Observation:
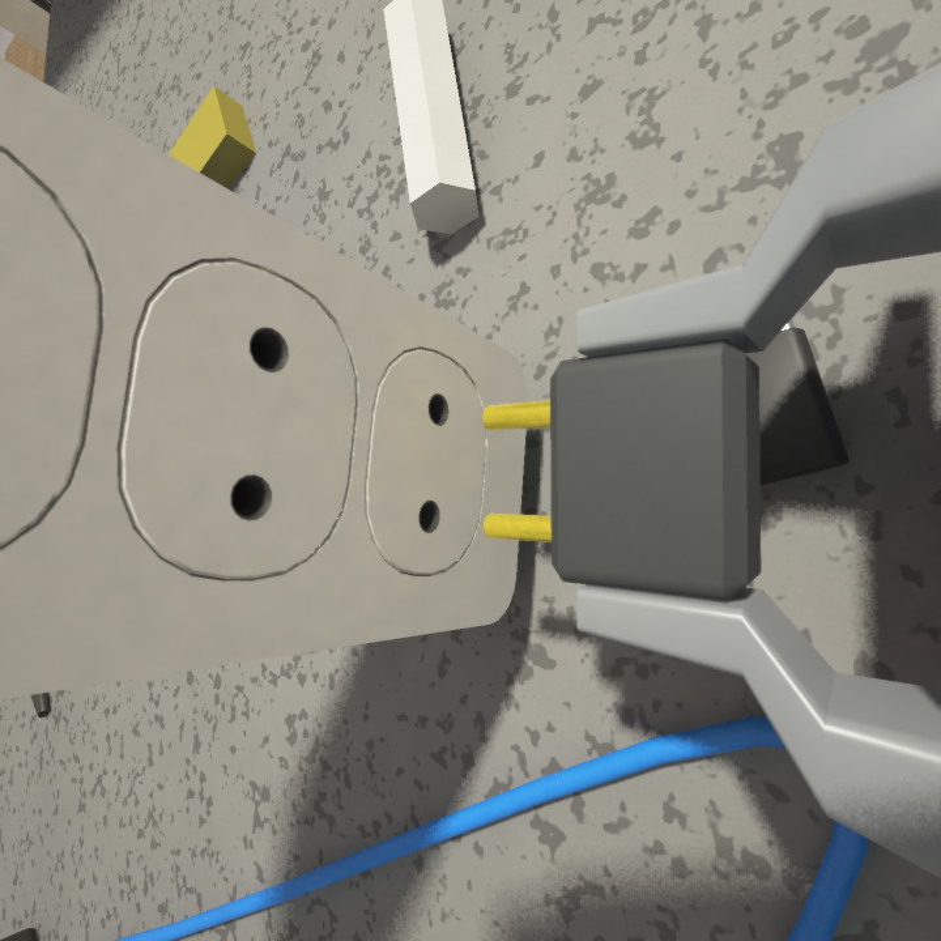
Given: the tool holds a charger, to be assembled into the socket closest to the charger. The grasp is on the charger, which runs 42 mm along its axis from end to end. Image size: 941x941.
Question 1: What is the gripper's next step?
Turn the charger 8 deg clockwise, as seen from its tail end. Shift the charger 1.7 mm toward the top of the picture and 6.1 mm to the near side. Then slide it straight in.
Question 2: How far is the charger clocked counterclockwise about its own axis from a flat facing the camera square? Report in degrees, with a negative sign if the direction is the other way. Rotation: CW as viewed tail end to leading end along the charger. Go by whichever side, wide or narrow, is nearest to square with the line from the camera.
0
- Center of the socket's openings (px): (434, 462)
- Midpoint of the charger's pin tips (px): (488, 471)
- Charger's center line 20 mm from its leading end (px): (594, 470)
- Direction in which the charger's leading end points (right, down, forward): [-0.81, 0.01, 0.58]
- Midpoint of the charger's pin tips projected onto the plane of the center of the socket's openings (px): (455, 471)
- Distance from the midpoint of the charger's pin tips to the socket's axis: 6.3 mm
